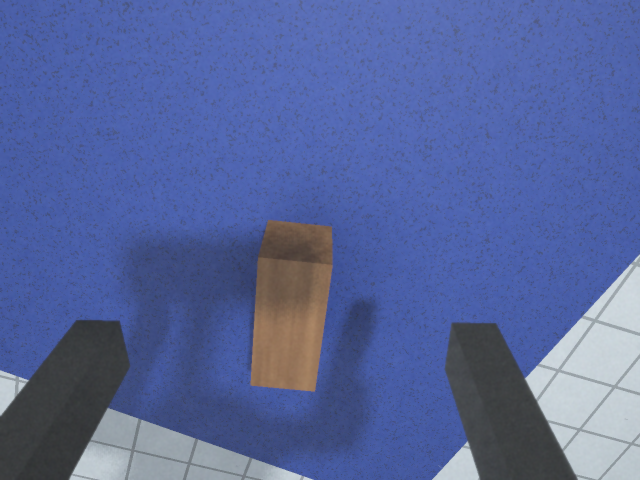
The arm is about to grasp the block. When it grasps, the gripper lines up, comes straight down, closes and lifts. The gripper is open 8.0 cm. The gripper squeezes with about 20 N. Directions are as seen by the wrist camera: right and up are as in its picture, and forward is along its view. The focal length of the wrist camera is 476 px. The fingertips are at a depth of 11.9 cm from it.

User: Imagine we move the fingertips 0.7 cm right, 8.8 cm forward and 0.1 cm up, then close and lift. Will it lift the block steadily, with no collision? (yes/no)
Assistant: yes

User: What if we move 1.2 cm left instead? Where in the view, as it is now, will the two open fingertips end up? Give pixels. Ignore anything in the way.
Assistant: (77, 341) and (396, 343)

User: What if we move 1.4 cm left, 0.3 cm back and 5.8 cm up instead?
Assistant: (66, 106) and (394, 106)
